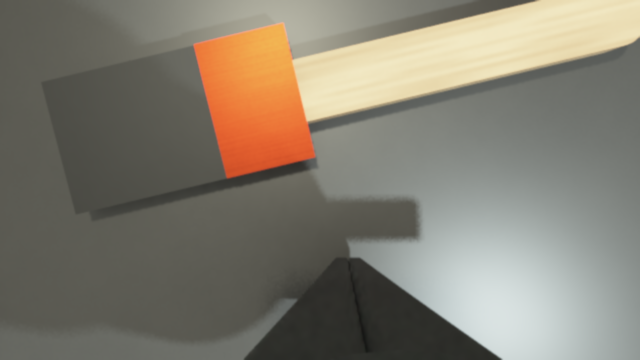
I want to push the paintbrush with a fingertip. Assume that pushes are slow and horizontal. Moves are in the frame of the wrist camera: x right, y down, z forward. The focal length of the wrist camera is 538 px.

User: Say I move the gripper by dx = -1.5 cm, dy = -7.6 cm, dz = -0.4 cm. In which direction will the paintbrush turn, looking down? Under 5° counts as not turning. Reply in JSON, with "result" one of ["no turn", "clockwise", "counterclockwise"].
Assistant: {"result": "no turn"}
